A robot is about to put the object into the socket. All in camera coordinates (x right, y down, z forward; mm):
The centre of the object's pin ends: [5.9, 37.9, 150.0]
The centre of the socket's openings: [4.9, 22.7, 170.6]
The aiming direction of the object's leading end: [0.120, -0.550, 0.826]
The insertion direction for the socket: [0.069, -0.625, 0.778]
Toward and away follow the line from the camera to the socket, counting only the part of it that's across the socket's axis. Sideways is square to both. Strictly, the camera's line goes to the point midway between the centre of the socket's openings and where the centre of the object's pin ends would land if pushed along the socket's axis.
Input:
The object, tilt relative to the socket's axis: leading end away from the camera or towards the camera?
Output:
away

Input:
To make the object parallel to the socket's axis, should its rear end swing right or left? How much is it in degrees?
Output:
right, 3°

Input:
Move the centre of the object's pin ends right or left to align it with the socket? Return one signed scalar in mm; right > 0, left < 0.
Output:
-2.7

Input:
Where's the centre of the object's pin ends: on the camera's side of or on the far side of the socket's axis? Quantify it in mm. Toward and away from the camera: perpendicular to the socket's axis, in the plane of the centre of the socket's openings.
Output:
camera's side, 1.1 mm
